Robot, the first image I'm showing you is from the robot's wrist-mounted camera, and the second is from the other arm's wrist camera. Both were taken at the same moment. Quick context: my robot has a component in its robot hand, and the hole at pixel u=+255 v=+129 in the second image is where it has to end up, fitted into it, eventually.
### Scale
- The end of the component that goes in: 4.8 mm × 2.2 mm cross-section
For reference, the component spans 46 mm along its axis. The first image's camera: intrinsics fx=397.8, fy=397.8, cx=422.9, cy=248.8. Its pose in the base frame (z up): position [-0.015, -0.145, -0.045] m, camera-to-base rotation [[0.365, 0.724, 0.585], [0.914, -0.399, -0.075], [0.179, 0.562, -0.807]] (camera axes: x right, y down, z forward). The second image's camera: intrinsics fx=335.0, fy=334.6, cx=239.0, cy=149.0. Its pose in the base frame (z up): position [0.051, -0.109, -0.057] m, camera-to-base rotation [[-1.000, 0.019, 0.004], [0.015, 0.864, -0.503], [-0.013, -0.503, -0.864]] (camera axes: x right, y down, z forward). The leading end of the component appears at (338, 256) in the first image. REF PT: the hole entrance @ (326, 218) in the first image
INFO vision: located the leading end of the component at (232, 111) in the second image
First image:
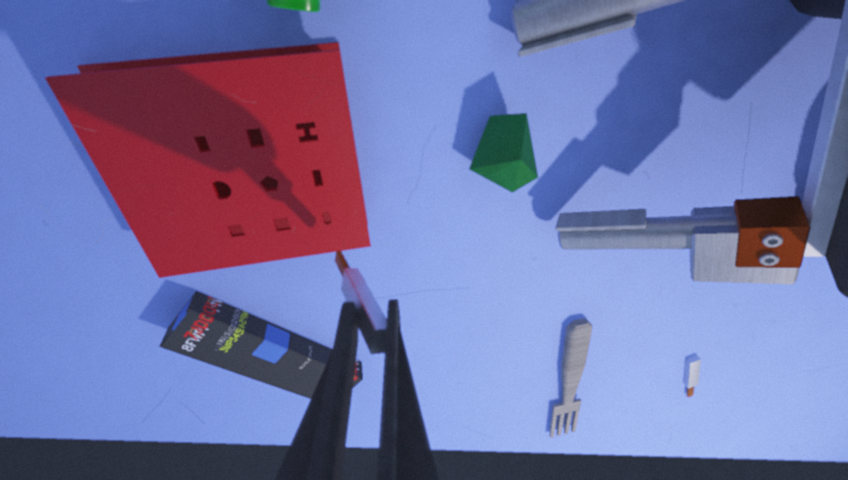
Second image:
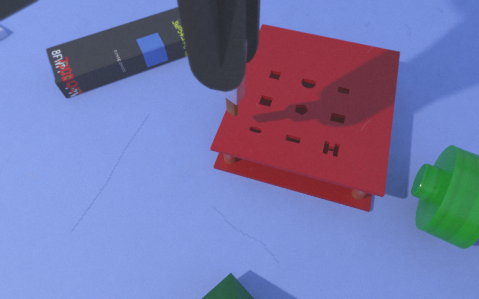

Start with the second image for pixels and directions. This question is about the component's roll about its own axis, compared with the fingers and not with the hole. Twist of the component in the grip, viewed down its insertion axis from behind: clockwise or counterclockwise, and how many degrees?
Clockwise 17.2°

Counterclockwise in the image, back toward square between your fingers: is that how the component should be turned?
Yes

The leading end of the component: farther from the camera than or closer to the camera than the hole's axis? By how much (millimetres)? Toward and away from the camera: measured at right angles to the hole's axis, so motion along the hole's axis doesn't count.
0.4 mm farther

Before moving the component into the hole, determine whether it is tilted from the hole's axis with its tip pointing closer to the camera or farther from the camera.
farther

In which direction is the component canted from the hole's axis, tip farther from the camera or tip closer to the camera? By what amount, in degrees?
14.7 deg farther

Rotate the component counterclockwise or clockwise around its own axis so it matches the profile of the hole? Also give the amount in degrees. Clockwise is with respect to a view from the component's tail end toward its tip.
19.2 deg counterclockwise

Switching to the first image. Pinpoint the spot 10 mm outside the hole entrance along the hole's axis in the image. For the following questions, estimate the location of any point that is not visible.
(326, 233)

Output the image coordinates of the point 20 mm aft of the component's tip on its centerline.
(353, 287)

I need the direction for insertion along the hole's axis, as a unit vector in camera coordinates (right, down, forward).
[-0.18, -0.56, 0.81]

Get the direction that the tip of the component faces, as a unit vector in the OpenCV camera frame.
[-0.40, -0.43, 0.81]

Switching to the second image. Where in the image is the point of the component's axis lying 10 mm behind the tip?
(231, 100)

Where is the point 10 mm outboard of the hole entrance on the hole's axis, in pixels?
(256, 114)

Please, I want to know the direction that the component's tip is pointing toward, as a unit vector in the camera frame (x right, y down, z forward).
[-0.01, 0.27, 0.96]

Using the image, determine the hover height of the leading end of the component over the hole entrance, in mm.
11.2

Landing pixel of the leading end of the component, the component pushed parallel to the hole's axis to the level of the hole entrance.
(233, 128)

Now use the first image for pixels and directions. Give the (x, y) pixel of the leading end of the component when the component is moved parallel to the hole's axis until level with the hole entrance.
(338, 238)

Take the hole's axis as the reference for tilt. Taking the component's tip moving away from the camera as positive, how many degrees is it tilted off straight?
8.3°
